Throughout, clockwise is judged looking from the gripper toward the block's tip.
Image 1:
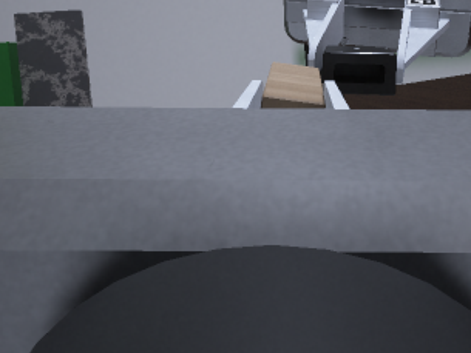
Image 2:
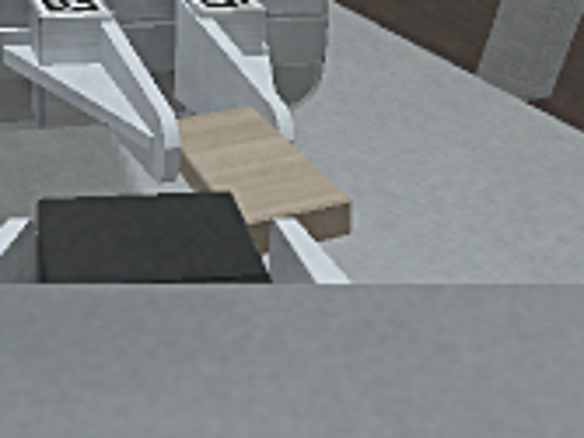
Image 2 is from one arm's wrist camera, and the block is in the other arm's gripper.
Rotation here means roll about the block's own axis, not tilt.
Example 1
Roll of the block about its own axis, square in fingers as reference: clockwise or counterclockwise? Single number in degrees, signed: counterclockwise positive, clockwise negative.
-7

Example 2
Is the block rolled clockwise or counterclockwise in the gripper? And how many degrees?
Clockwise, 7 degrees
